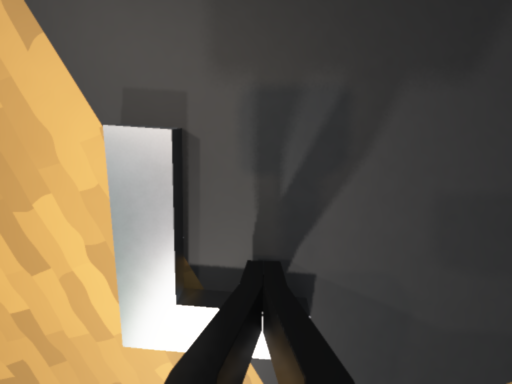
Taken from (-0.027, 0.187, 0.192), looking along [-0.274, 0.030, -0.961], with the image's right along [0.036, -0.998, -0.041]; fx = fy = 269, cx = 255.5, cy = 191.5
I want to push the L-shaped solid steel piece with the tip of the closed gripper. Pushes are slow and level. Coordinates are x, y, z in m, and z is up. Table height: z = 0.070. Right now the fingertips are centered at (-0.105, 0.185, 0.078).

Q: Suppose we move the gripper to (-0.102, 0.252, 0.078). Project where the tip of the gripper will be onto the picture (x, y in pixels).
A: (126, 270)

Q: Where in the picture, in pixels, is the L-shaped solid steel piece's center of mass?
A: (186, 275)

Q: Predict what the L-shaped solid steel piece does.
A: It slides along with almost no turn.

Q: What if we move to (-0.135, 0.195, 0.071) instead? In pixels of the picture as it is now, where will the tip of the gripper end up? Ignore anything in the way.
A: (243, 323)
